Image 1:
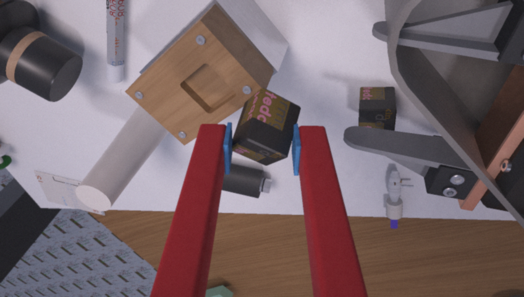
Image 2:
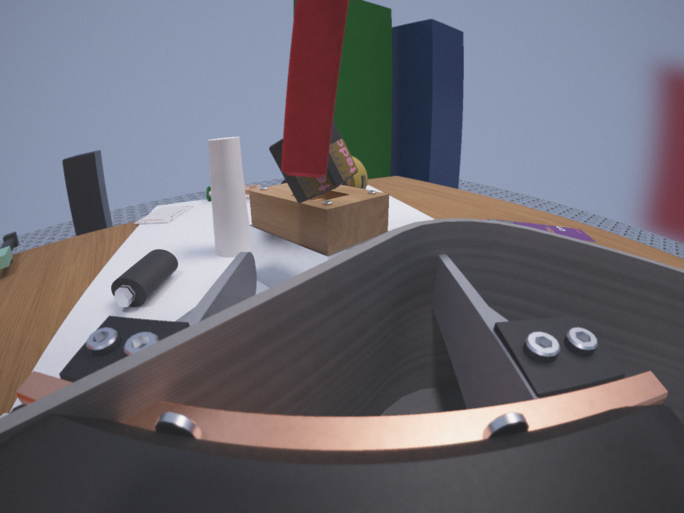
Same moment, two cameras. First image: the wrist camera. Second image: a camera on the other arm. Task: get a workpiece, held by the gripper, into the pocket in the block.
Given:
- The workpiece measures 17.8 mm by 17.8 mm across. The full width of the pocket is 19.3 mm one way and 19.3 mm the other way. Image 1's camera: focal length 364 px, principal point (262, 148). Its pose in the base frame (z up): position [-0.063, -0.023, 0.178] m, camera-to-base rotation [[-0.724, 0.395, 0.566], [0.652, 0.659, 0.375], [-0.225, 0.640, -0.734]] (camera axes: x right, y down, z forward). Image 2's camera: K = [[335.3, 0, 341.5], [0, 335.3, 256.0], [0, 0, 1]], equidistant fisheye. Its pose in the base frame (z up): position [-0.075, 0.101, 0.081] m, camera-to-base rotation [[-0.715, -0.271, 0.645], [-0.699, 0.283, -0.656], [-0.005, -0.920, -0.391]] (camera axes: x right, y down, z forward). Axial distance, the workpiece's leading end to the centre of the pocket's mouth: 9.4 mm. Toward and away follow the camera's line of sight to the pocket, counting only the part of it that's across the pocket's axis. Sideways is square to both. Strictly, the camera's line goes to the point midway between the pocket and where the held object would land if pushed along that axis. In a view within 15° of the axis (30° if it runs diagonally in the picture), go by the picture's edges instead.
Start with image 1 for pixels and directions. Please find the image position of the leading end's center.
(272, 104)

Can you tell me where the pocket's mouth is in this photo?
(207, 89)

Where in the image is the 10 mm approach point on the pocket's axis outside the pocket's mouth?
(199, 102)

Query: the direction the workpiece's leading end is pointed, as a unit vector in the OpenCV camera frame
[0.27, -0.89, 0.36]

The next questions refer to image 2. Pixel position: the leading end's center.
(329, 187)

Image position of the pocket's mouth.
(320, 194)

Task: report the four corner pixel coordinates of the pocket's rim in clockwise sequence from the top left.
(289, 195), (321, 188), (350, 194), (318, 202)

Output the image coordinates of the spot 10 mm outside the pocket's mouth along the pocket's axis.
(319, 172)

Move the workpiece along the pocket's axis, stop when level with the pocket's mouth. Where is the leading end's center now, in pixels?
(329, 213)

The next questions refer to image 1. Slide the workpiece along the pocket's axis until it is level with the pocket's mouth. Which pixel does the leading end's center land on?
(277, 91)

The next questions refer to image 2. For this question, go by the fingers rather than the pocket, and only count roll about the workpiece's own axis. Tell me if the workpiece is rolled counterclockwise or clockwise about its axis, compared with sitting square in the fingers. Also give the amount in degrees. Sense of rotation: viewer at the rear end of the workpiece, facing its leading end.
clockwise, 26°

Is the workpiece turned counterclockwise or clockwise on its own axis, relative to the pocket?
counterclockwise

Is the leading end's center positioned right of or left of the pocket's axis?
right

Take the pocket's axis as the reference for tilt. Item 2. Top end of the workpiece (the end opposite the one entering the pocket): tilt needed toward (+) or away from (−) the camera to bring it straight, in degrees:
5°

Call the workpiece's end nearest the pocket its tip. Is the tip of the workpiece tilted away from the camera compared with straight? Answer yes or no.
no

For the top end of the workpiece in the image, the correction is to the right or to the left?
right

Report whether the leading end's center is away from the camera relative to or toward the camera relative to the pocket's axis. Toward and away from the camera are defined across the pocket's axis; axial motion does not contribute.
toward

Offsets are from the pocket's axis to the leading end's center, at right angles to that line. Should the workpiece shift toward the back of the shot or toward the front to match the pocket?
Toward the back
